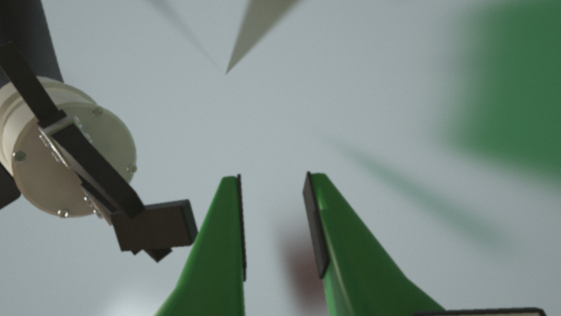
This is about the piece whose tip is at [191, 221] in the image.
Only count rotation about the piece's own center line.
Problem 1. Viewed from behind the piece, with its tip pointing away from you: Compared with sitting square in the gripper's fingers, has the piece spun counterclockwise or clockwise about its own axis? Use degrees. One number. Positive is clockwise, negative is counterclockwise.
-22

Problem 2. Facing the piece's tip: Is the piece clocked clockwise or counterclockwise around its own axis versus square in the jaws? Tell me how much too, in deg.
Clockwise, 22 degrees

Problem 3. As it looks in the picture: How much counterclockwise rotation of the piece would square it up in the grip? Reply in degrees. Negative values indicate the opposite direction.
+22
